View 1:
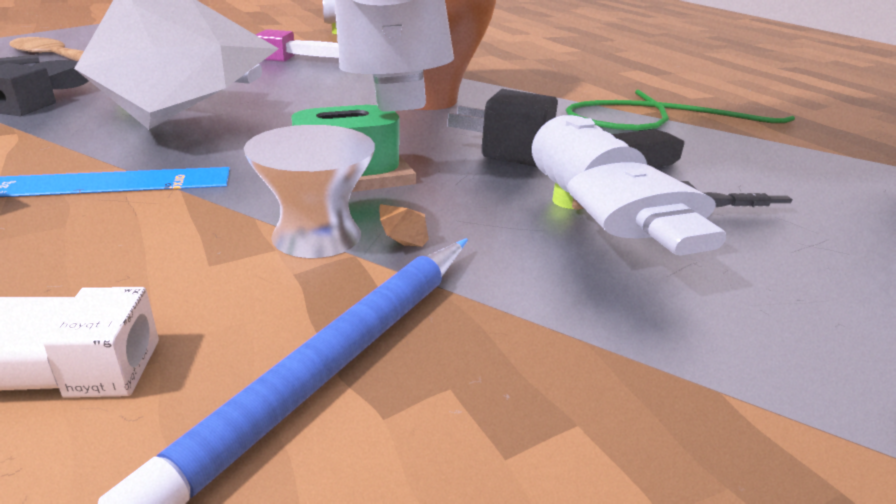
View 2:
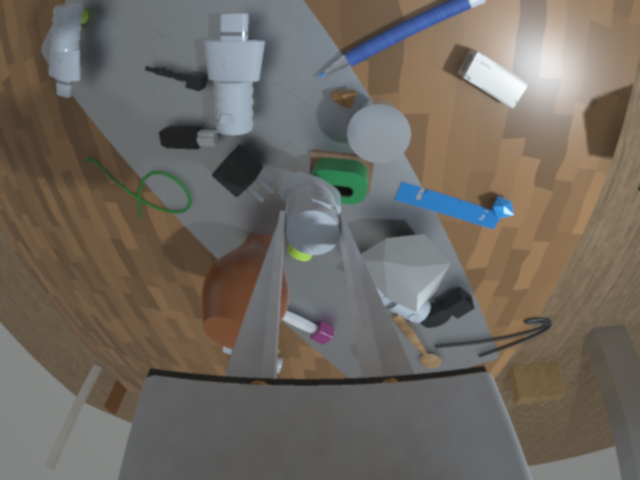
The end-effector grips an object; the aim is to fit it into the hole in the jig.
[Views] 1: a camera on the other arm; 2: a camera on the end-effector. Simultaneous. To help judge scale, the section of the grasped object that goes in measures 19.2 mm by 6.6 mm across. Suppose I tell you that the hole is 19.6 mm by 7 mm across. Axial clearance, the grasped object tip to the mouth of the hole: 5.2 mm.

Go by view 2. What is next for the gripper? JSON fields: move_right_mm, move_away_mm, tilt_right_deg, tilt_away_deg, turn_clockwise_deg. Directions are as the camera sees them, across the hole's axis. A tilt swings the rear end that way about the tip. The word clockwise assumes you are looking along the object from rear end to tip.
{"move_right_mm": 22.8, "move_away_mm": 7.1, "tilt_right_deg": -9, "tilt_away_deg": 13, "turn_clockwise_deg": -18}
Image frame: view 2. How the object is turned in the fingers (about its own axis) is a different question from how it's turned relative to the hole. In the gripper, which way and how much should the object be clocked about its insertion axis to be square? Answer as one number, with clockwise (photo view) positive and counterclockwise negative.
-17.9°
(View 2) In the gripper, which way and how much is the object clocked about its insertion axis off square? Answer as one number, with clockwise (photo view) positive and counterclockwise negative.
17.9°
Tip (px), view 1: (401, 106)
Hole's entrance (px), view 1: (342, 114)
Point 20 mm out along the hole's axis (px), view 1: (340, 63)
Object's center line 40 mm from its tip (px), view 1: (390, 5)
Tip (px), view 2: (309, 178)
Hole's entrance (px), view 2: (338, 191)
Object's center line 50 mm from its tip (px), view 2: (311, 206)
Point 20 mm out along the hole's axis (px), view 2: (335, 206)
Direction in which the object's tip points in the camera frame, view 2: [-0.06, -0.47, 0.88]
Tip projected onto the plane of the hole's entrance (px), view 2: (310, 174)
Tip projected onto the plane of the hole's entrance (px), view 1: (401, 118)
